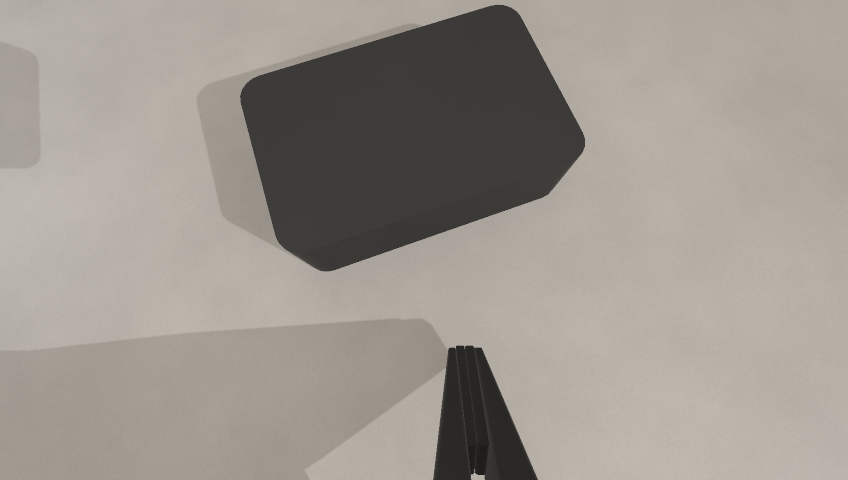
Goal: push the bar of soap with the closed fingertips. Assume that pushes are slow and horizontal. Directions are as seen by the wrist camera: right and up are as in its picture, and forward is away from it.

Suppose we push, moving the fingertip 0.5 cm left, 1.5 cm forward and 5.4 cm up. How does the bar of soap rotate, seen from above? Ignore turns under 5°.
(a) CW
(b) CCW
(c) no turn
b

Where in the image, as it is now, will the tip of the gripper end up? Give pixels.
[443, 178]

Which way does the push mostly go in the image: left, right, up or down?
up

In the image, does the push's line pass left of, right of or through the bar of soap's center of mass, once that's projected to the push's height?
Right of it
